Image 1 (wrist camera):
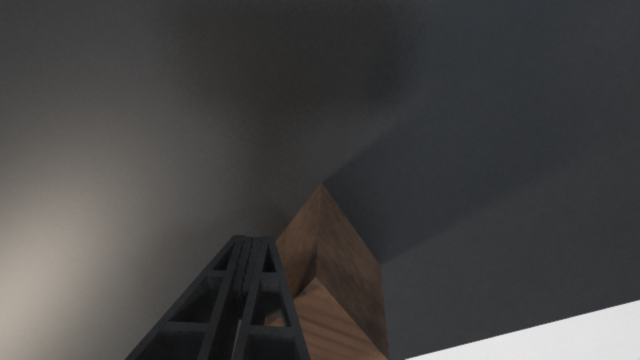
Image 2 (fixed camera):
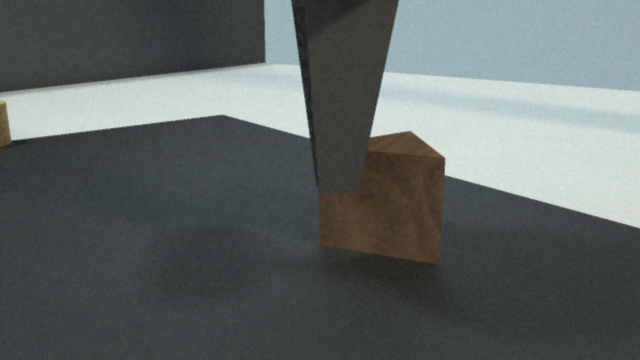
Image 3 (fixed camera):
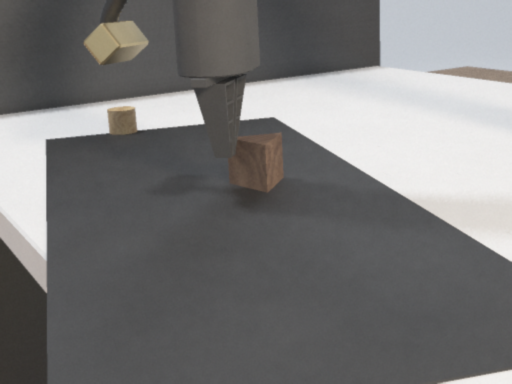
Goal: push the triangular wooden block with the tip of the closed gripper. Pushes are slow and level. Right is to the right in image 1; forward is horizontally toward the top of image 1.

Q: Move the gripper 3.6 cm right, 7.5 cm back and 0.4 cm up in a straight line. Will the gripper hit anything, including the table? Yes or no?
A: Yes
